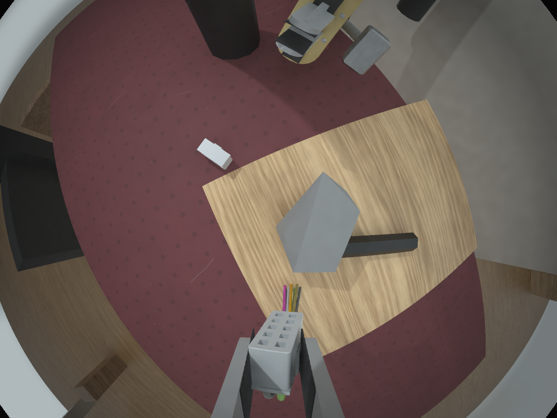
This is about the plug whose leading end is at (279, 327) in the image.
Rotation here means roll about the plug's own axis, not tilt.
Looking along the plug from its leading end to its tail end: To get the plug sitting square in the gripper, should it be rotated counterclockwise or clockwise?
counterclockwise
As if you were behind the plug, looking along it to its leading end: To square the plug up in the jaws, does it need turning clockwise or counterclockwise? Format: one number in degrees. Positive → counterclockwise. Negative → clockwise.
-13
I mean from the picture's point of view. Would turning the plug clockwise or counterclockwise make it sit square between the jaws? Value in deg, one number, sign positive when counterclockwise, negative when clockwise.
13
